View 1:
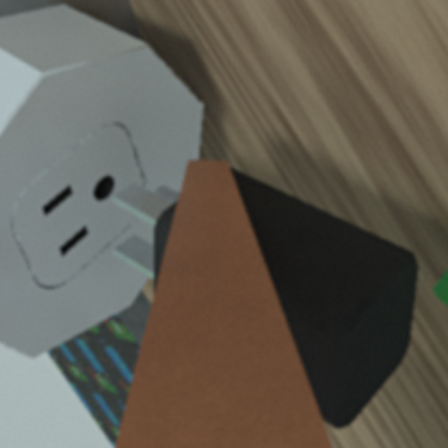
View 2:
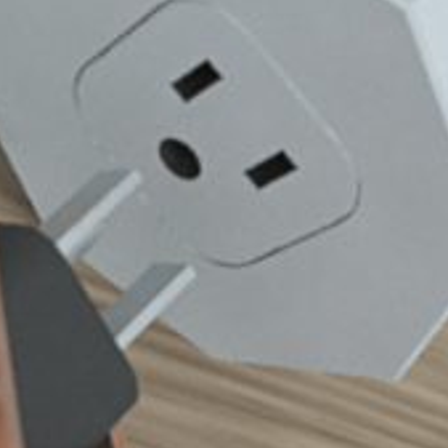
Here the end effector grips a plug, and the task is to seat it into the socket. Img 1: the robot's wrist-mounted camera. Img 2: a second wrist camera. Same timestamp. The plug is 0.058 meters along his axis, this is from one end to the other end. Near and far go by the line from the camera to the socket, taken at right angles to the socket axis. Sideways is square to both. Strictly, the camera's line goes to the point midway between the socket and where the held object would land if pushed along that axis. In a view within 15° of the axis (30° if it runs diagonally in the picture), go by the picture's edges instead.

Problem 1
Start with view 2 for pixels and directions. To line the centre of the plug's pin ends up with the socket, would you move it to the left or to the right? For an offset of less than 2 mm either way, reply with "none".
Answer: none
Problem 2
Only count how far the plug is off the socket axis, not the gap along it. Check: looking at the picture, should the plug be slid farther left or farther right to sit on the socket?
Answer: Farther right
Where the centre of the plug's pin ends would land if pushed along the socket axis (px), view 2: x=176, y=163
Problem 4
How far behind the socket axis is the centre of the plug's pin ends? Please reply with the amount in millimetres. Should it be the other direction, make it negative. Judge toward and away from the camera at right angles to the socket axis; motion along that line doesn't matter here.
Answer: 7
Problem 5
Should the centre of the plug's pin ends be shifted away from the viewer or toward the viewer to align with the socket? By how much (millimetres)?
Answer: Toward, 7 mm
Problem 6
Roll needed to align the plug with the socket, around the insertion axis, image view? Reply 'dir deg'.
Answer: ccw 18
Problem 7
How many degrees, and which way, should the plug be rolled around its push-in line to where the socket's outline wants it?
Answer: 18° counterclockwise.
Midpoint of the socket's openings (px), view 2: x=207, y=141
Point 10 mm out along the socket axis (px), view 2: x=156, y=194
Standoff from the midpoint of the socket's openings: 11 mm
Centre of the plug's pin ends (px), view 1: x=139, y=207
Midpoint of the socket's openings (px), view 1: x=84, y=205
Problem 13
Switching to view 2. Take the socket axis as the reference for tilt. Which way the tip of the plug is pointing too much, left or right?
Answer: It points too much to the right.
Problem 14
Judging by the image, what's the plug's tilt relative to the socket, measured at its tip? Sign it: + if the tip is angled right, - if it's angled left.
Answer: 2°
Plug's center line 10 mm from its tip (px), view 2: x=63, y=275
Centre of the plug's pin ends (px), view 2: x=120, y=220
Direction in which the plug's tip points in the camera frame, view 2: [0.66, -0.62, 0.43]
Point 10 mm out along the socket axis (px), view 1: x=113, y=226
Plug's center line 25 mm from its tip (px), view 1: x=231, y=257
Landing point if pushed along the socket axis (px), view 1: x=106, y=184
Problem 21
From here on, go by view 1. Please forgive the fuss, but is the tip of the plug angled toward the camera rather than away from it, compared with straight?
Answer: Yes
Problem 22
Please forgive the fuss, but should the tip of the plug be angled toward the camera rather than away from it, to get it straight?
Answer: No
